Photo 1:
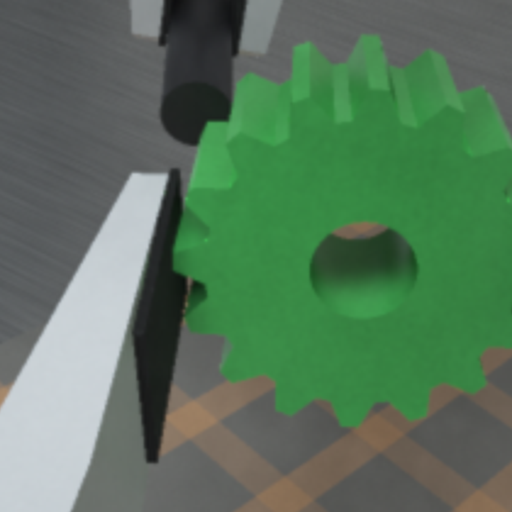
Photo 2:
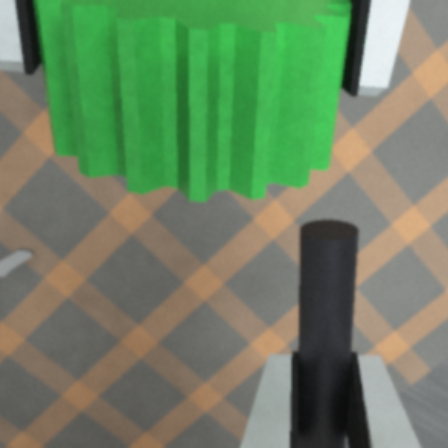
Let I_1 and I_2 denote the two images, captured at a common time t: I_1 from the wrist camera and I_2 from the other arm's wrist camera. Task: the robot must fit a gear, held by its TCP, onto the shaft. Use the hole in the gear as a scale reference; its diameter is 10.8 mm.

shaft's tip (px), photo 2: (329, 229)
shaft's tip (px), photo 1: (196, 114)
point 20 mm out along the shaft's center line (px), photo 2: (335, 81)
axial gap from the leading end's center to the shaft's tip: 12.2 mm

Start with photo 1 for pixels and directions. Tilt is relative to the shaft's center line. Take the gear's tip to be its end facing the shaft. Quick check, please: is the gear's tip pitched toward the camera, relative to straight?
No

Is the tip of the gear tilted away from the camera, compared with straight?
Yes

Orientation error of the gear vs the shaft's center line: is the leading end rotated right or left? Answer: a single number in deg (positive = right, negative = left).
3
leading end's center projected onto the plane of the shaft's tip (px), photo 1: (347, 144)
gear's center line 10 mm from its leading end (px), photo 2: (196, 61)
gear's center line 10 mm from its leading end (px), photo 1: (360, 234)

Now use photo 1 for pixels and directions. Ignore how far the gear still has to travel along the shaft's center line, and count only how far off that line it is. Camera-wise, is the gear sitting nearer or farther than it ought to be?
farther
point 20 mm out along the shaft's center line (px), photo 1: (192, 204)
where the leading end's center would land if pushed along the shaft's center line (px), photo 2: (202, 224)
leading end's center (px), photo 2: (196, 138)
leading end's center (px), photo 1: (356, 196)
